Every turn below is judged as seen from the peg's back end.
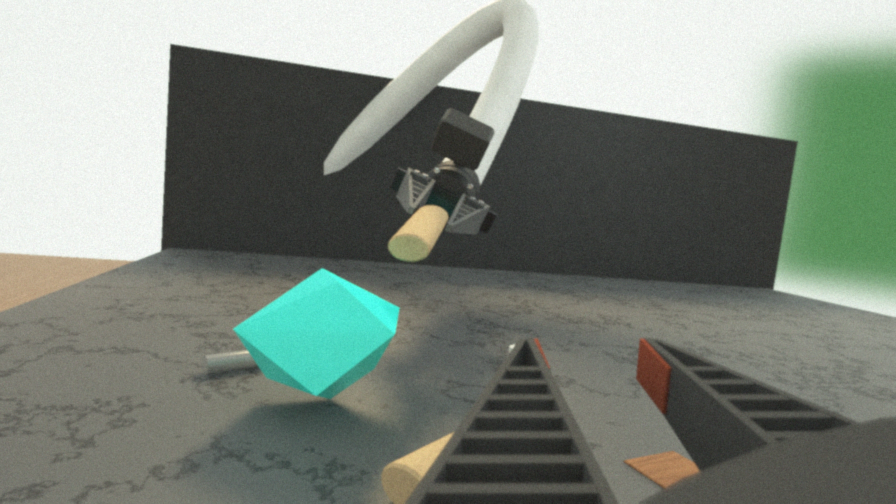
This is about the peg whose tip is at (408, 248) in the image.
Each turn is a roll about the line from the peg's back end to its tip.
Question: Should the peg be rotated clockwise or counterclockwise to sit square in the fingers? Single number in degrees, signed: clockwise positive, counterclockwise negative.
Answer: -20.2

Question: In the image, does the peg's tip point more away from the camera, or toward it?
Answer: Toward
